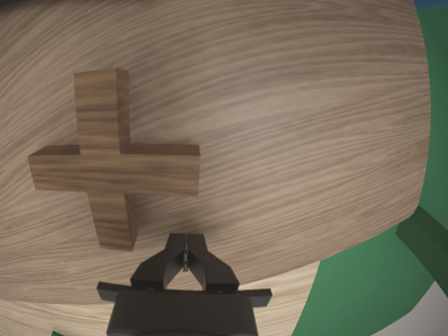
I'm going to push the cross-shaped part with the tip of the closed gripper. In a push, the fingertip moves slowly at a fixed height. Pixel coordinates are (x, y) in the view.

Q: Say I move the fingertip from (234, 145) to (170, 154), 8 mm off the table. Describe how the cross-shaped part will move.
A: It slides along with almost no turn.
